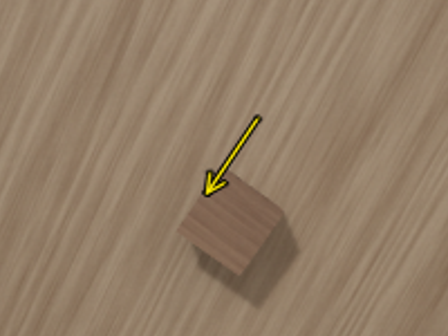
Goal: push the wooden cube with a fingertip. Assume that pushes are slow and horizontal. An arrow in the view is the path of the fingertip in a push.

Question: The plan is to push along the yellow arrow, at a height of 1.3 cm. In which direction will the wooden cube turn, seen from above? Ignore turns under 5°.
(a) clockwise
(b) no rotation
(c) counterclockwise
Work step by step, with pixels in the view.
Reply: The push goes from (257, 118) to (207, 192).
In the view, it goes mostly down.
The center of mass is at (232, 220).
The push's line passes left of the center of mass.
Pushing down, left of the center of mass, turns it counterclockwise.
Answer: c
